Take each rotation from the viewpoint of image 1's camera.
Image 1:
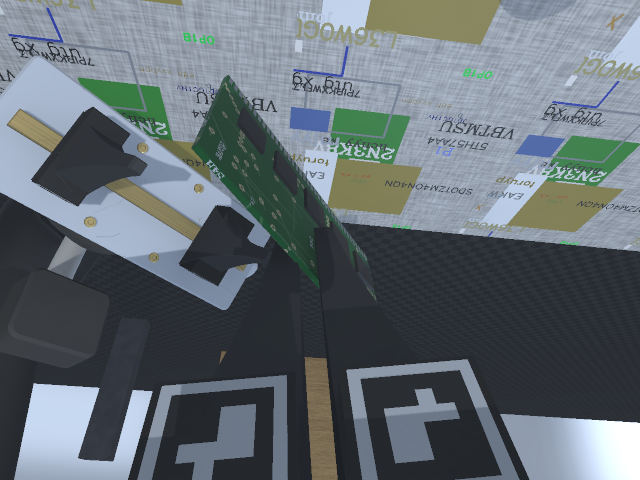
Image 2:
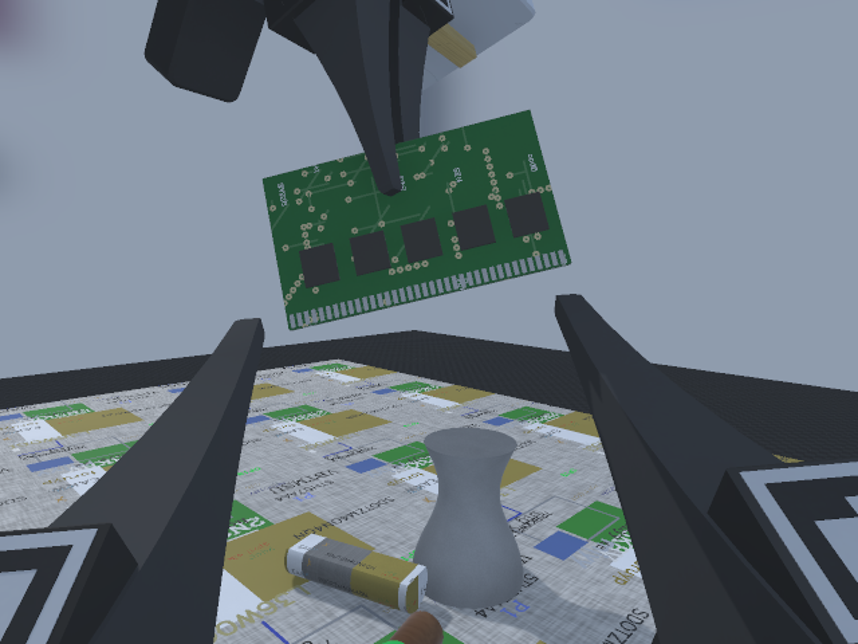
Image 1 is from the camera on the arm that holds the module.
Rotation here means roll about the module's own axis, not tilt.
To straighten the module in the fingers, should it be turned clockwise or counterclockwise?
Clockwise
